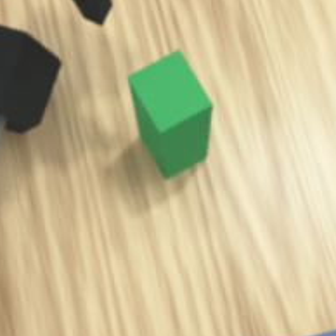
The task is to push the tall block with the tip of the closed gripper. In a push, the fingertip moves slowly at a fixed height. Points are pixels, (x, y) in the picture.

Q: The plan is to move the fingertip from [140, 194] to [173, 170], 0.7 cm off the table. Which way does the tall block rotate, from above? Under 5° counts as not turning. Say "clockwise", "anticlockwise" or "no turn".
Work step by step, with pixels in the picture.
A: In the picture, it goes mostly right.
The center of mass is at [171, 122]. Projected to the push's height, it's at [173, 143].
The push's line passes below the center of mass.
Pushing right, below the center of mass, turns it counterclockwise.
Answer: anticlockwise
